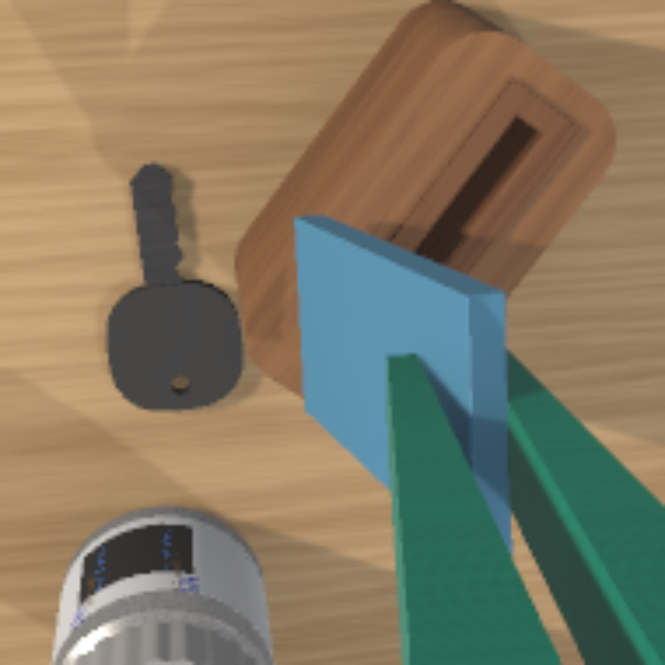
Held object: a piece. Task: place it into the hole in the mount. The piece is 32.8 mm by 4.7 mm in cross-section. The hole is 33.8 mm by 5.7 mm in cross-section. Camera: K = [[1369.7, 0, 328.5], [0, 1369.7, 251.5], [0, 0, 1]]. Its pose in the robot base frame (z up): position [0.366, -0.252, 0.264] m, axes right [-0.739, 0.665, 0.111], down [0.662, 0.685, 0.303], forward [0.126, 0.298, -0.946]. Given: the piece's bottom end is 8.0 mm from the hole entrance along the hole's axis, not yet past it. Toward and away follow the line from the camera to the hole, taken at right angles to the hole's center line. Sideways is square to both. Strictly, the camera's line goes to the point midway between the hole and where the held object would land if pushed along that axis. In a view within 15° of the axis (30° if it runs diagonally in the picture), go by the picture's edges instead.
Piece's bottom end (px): (312, 312)
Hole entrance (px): (470, 205)
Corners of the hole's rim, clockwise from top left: (518, 116), (544, 135), (423, 291), (398, 274)
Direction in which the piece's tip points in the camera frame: [-0.28, -0.14, 0.95]
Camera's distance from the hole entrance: 23.6 cm
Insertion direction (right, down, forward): [-0.11, -0.30, 0.95]
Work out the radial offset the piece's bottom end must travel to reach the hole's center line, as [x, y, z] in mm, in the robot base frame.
[-31.1, 7.2, 0.0]
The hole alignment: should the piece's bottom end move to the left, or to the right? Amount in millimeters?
31.9 mm right
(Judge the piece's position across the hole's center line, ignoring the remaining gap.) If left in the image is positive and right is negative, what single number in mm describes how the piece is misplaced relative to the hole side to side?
+31.9 mm
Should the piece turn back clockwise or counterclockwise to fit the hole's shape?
clockwise
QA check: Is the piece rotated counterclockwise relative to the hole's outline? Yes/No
Yes
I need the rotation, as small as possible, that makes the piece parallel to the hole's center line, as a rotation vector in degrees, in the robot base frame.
[0, 13, 0]
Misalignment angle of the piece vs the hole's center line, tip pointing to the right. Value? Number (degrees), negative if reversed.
-13
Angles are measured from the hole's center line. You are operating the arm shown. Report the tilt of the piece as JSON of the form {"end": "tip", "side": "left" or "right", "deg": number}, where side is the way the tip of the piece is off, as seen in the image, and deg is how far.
{"end": "tip", "side": "left", "deg": 13}
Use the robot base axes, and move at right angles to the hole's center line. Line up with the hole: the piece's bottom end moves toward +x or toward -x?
-x
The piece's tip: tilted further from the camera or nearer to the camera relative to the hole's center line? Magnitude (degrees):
4 degrees further
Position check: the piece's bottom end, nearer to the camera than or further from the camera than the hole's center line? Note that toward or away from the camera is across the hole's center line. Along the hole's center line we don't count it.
Further
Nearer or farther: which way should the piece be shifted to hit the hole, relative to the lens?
Nearer
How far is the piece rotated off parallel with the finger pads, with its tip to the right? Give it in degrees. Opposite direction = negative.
-10
